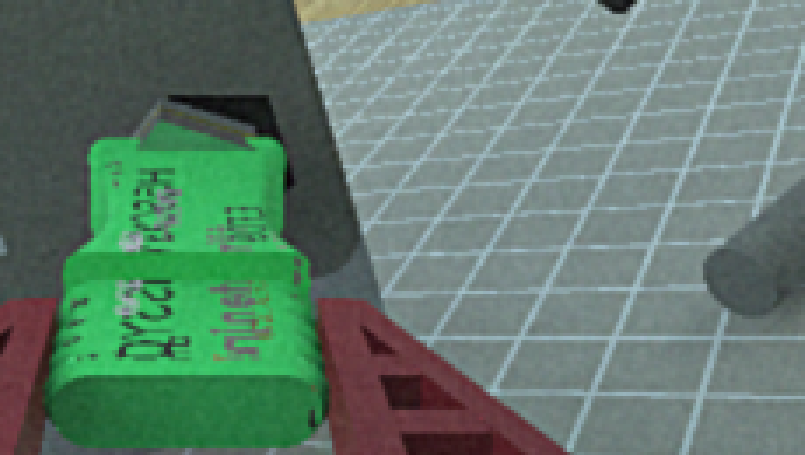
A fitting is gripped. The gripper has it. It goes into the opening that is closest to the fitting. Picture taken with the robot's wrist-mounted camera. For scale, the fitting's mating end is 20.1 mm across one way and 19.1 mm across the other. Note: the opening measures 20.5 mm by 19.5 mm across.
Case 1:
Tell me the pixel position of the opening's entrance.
[218, 160]

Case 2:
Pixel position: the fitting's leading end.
[187, 170]

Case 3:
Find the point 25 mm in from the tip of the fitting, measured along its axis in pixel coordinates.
[187, 247]

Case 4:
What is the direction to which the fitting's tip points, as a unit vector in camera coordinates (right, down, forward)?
[0.00, -0.31, 0.95]

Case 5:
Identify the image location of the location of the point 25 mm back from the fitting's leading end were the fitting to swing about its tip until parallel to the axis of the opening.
[195, 244]

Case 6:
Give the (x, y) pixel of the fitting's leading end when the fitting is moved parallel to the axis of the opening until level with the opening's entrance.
[187, 168]

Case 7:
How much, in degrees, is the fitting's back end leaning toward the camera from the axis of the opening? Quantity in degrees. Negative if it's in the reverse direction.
0

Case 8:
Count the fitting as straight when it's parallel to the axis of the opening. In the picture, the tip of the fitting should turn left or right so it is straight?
left

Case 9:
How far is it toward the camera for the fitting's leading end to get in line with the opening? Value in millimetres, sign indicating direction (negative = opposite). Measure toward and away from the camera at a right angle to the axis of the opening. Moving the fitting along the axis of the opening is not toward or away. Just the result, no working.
+0.5

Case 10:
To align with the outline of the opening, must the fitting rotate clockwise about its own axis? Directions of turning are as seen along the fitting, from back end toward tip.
No

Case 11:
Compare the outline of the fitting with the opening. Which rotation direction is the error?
Clockwise
